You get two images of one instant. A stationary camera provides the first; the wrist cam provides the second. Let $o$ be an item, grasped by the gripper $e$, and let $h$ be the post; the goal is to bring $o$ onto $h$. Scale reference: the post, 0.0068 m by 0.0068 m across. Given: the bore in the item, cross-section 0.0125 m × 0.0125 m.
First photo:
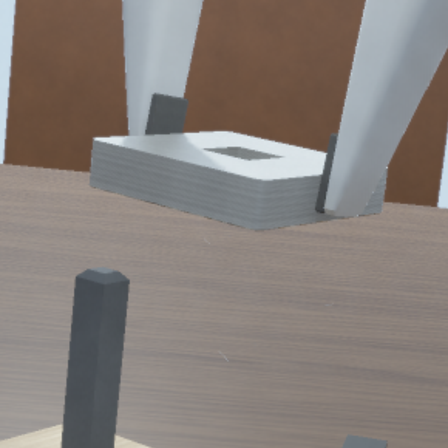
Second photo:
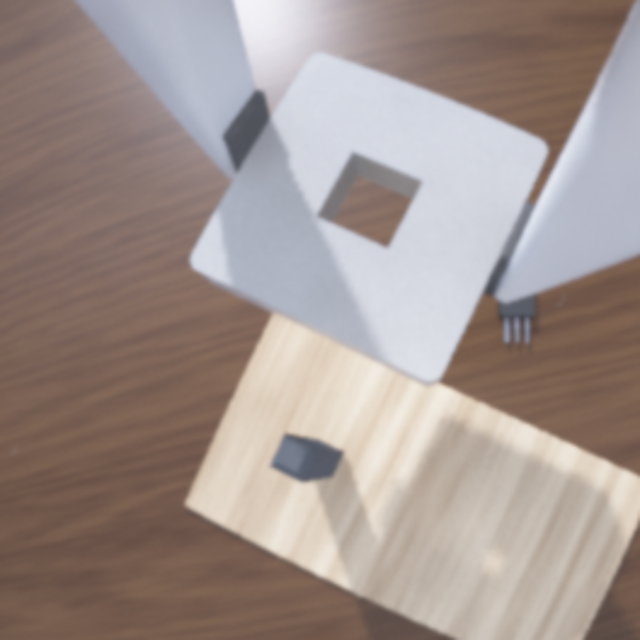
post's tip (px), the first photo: (103, 270)
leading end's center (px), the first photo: (237, 199)
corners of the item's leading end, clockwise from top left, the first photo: (84, 185), (221, 173), (385, 213), (257, 232)
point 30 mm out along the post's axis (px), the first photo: (118, 102)
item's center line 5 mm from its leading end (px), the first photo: (240, 175)
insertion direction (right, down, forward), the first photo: [-0.11, 0.97, 0.20]
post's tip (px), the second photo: (291, 457)
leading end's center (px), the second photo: (373, 219)
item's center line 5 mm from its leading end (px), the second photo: (371, 208)
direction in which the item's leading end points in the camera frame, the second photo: [0.07, 0.08, 0.99]
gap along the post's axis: 9.5 mm
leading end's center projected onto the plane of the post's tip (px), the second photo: (378, 238)
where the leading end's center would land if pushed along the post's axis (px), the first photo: (232, 245)
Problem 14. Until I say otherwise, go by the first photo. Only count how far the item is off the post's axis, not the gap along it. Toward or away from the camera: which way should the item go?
Toward the camera
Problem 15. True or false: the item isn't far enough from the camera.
False
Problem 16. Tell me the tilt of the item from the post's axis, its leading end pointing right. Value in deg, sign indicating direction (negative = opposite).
0
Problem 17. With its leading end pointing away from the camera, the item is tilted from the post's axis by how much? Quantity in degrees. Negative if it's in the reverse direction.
1
